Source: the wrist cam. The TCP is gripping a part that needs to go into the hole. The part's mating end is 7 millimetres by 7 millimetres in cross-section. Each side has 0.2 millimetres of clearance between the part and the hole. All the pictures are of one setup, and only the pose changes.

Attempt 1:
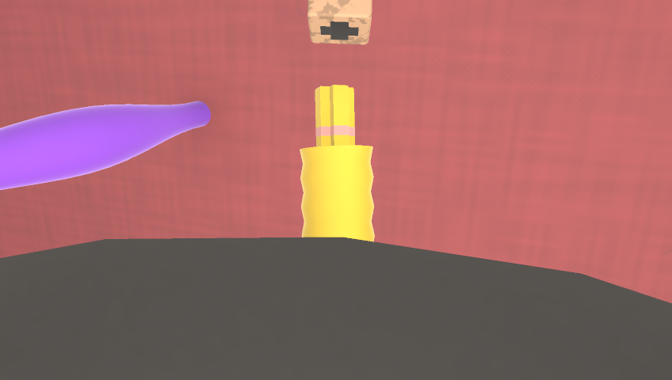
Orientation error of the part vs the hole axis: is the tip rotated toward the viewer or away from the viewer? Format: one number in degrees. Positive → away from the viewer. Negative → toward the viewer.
-10

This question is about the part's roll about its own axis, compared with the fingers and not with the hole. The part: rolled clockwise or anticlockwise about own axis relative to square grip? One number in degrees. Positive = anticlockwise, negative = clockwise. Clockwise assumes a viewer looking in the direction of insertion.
-22

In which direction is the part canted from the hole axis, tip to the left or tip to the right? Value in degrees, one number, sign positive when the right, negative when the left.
-4

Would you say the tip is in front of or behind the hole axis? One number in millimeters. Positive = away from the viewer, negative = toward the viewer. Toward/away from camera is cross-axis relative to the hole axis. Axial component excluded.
3.3

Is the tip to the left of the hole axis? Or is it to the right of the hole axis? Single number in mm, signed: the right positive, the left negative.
-0.5

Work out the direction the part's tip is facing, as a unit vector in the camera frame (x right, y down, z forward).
[-0.02, -1.00, -0.03]

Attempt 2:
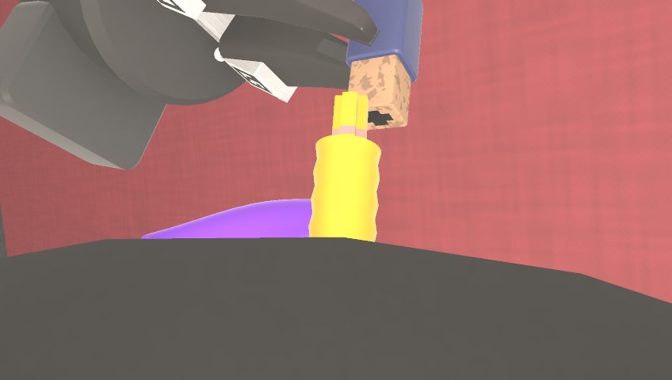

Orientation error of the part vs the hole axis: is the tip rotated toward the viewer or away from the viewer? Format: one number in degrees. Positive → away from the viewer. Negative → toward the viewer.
-5

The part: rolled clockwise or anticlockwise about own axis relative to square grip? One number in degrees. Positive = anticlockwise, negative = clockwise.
9

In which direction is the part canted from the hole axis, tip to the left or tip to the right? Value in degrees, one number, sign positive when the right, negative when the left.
-3

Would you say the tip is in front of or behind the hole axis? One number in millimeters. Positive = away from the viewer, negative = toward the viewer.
-10.5

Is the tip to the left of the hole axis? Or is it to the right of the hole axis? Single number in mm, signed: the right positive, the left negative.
-6.1

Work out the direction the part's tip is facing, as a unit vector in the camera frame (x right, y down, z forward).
[0.07, -0.97, 0.24]

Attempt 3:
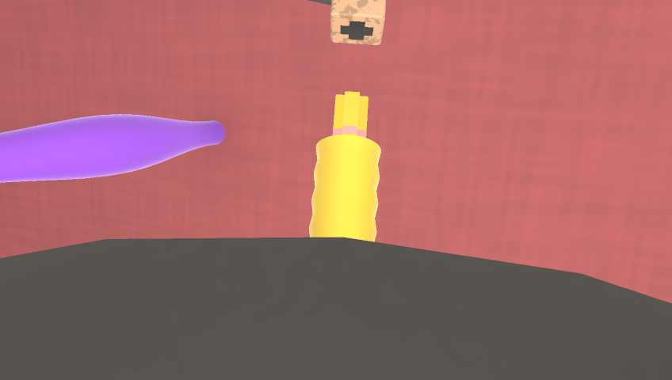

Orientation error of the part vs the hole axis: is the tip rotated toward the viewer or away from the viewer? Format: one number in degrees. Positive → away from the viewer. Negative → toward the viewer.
0

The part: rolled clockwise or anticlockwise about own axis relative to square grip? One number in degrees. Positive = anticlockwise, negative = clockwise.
0

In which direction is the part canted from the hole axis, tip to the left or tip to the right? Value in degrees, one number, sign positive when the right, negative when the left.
0

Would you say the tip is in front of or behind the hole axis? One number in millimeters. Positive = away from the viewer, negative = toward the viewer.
0.0

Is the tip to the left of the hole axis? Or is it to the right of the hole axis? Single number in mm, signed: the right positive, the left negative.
0.0

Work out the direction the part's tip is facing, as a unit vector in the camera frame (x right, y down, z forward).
[0.07, -0.97, 0.24]

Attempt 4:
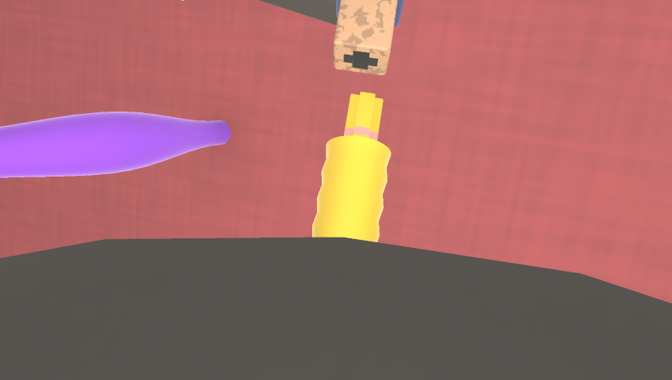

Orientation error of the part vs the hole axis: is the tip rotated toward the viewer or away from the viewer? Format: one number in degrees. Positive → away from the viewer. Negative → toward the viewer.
0

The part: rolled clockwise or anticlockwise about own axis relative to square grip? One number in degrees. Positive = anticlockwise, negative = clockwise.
-2

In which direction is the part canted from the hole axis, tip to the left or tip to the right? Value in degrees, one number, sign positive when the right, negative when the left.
0

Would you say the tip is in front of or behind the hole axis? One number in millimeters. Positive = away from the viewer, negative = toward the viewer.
2.4

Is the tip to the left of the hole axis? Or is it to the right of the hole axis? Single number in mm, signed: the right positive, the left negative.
2.5

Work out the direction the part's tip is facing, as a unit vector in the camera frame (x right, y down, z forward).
[0.16, -0.96, 0.22]

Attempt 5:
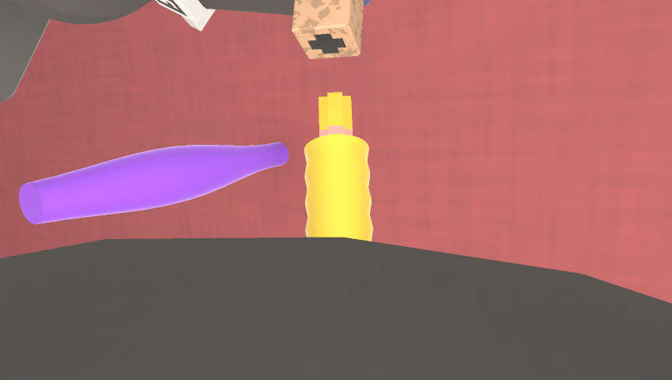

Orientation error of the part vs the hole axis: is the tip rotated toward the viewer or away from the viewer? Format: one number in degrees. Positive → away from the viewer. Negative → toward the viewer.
2

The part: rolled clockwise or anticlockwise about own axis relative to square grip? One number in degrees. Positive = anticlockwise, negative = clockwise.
0

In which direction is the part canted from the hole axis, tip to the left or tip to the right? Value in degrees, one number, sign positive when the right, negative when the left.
-6

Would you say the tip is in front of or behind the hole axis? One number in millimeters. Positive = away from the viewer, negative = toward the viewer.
8.8

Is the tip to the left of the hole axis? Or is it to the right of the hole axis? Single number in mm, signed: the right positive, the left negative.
2.6

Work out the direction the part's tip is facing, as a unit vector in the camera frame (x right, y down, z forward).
[-0.03, -0.97, 0.26]
